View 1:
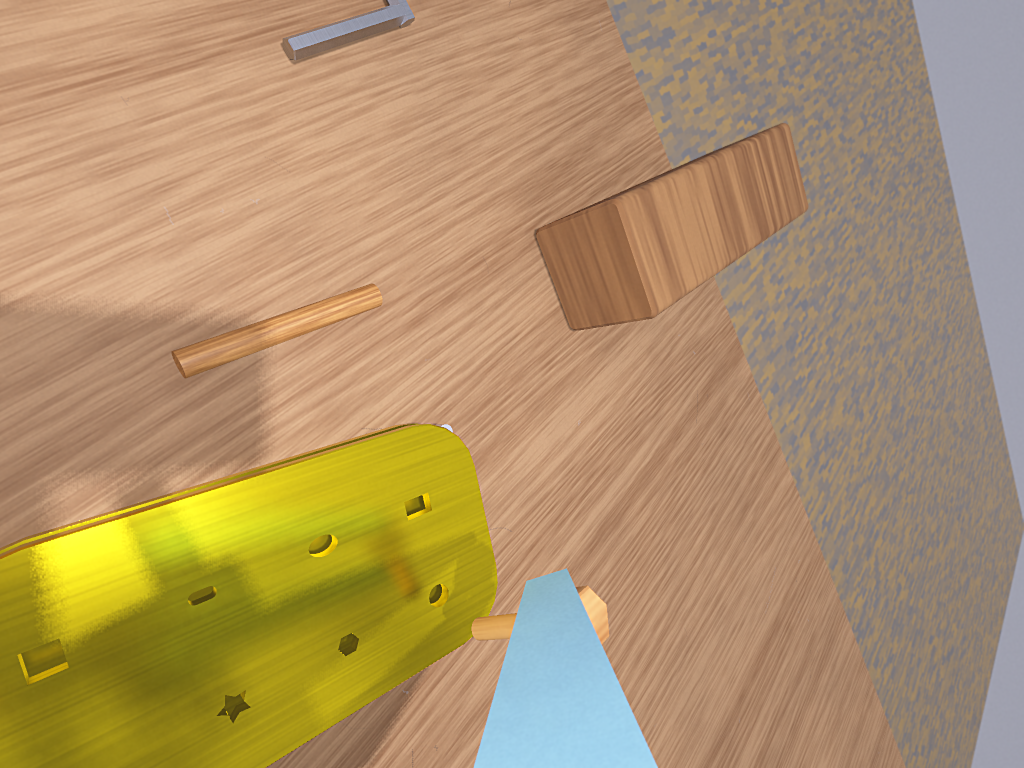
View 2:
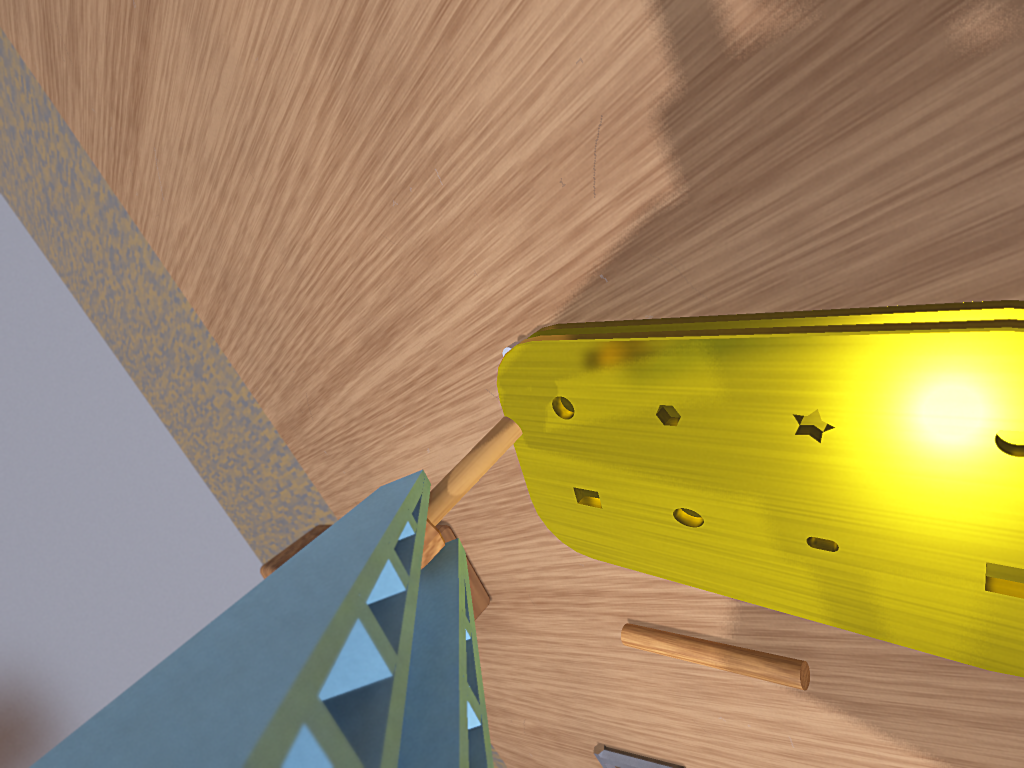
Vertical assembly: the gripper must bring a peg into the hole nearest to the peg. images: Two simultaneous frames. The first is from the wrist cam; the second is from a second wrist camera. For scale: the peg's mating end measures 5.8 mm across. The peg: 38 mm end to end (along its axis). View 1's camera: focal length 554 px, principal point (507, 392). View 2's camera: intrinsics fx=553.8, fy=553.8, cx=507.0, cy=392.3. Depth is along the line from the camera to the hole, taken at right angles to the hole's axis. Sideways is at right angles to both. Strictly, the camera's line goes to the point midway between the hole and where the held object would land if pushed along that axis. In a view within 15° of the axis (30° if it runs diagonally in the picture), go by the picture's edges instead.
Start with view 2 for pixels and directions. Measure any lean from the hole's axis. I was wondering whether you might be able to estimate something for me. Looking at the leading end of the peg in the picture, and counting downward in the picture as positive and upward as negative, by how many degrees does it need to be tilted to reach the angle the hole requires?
+6°
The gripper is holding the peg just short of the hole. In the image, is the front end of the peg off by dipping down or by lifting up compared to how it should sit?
up
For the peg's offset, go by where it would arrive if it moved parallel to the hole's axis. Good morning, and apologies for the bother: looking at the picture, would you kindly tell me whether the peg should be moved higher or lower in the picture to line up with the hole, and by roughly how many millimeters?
Lower, by 5 mm
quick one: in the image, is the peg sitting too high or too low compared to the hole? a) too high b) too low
a
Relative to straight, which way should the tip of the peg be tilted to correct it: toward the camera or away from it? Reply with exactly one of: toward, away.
away
